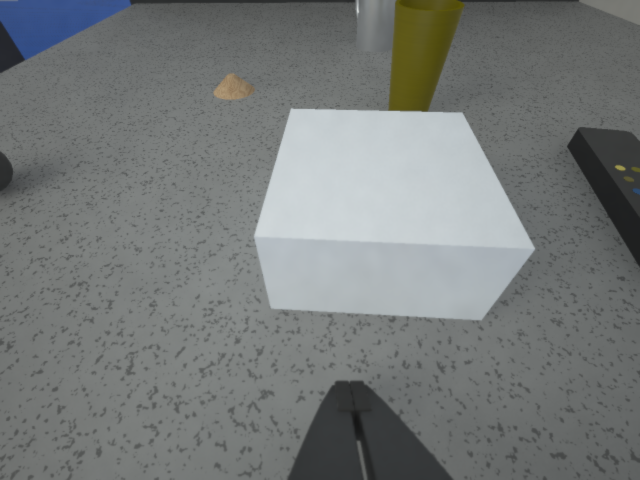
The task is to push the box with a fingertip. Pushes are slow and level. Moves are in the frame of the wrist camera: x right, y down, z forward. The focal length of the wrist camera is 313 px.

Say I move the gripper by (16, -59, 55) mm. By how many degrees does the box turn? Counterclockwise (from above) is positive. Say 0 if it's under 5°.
0

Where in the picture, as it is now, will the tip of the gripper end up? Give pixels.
(365, 261)
